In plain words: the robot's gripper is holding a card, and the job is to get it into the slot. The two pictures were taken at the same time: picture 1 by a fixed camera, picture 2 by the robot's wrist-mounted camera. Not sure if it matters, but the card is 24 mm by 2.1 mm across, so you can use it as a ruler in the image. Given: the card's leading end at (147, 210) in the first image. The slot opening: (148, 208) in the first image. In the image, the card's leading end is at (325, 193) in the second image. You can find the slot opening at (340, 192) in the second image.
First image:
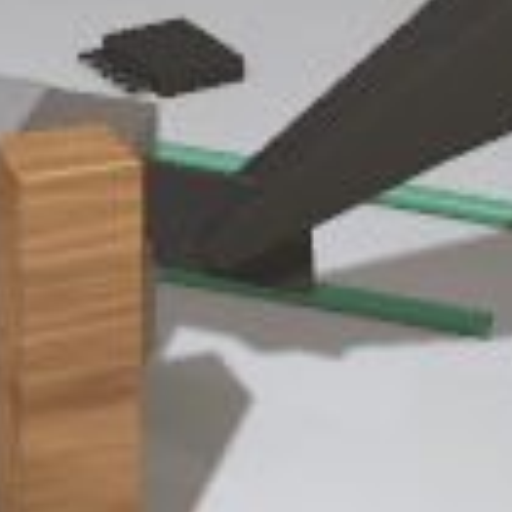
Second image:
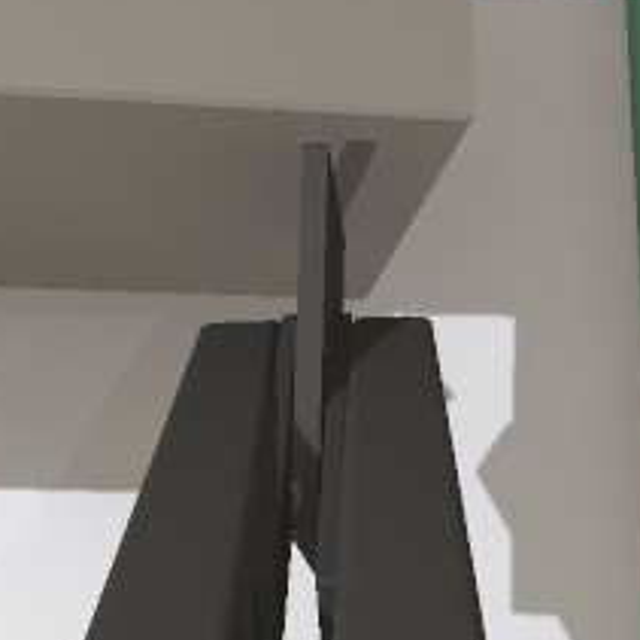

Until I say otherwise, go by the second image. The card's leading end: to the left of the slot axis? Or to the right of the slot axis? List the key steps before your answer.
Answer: Leading end at (325, 193), slot at (340, 192)
Gap along the axis ≈ 0.2 mm
Pushed straight in, it lands at (325, 191)
Its miss has a component of 14.6 px left
Scale that way ≈ 11.41 px/mm
Offset = 14.6 / 11.41 = 1.3 mm
Answer: left
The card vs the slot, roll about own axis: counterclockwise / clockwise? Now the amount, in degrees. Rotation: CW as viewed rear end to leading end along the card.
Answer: counterclockwise, 12°
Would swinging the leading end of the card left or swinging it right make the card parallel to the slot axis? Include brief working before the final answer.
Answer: Leading end at (325, 193)
30 mm back along its center line: (315, 534)
If it were straight, that would be at (329, 534)
The difference has a component of 14.4 px left
At about 11.93 px/mm, that's 14.4 / 11.93 = 1.2 mm
Its rear end leans asin(1.2 / 30) = 2° that way, so its leading end points right
Answer: left
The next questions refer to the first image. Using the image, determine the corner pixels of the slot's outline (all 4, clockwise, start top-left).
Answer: (150, 146), (149, 263), (145, 269), (147, 152)
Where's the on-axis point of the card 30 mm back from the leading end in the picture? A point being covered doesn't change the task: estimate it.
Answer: (301, 241)
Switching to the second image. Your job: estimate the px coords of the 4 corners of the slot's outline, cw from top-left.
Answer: (347, 139), (379, 141), (334, 237), (306, 236)
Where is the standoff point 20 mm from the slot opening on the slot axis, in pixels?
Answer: (343, 415)
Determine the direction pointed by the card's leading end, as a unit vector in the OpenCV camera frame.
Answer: [0.01, -0.98, 0.20]
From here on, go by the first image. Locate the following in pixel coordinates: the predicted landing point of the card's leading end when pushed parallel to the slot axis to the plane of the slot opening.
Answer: (146, 210)
